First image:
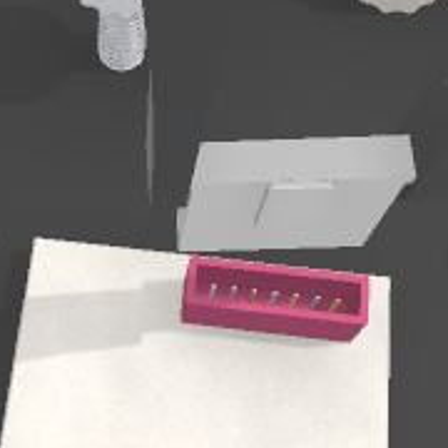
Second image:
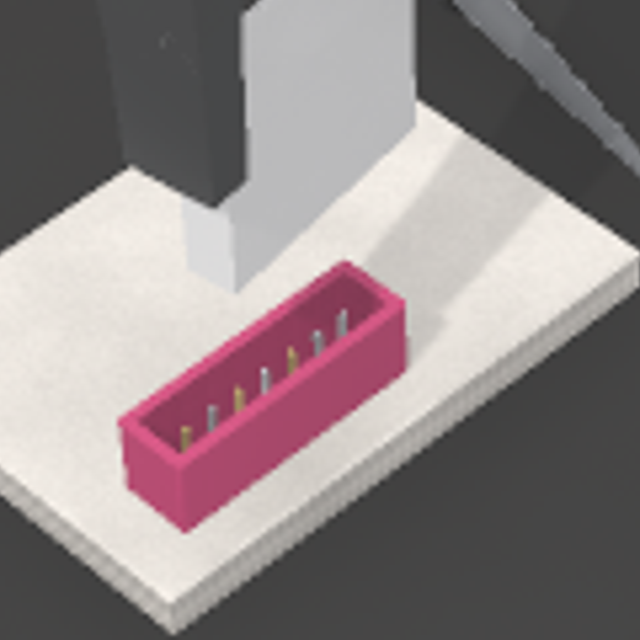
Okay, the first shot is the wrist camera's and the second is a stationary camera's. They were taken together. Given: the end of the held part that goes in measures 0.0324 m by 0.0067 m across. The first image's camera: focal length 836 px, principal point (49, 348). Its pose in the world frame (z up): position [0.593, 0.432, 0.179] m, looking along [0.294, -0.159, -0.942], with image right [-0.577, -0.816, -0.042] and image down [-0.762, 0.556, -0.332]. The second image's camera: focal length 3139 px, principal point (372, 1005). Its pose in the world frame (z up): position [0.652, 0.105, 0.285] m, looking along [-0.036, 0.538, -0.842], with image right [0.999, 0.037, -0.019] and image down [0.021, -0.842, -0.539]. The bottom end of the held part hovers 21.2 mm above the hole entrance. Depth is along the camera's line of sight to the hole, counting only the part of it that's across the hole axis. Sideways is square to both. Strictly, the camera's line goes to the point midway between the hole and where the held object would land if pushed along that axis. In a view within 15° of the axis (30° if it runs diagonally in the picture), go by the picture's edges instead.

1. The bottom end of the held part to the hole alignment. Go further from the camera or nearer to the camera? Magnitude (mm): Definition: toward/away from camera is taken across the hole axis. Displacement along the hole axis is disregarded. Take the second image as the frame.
Nearer, 3 mm
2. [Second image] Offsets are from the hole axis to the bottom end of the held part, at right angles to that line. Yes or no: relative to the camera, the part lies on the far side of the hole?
Yes
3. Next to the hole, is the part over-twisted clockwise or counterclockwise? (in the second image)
counterclockwise
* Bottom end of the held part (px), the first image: (267, 233)
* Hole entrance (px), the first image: (277, 289)
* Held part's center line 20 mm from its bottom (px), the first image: (292, 175)
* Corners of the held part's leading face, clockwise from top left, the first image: (176, 219), (356, 213), (361, 246), (178, 252)
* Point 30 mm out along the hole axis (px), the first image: (315, 219)
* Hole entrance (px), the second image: (264, 361)
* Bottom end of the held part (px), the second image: (303, 199)
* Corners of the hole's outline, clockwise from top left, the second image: (136, 420), (344, 272), (388, 303), (179, 454)
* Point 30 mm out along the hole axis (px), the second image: (250, 162)
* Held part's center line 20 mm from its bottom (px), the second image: (295, 53)
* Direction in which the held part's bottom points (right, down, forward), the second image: [0.02, 0.55, 0.84]
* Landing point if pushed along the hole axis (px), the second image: (310, 338)
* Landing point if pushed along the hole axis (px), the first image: (246, 281)
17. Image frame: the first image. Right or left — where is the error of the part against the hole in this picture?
Left
